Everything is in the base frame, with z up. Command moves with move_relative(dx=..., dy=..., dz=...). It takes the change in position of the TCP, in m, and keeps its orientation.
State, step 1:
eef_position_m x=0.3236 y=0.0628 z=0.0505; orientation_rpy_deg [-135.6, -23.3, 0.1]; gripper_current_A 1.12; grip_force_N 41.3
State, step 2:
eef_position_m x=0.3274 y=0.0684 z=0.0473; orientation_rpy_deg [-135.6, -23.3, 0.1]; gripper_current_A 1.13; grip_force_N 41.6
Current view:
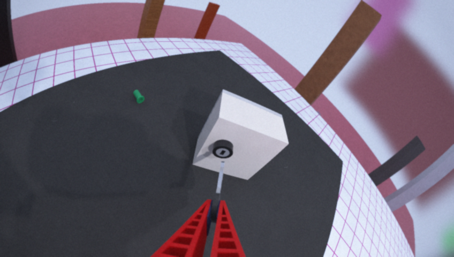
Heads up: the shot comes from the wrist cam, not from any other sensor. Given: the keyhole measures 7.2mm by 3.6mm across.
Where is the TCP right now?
x=0.3274 y=0.0684 z=0.0473
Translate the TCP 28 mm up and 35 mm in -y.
move_relative(dx=0.0000, dy=-0.0350, dz=0.0280)
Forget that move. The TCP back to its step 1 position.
move_relative(dx=-0.0038, dy=-0.0056, dz=0.0032)
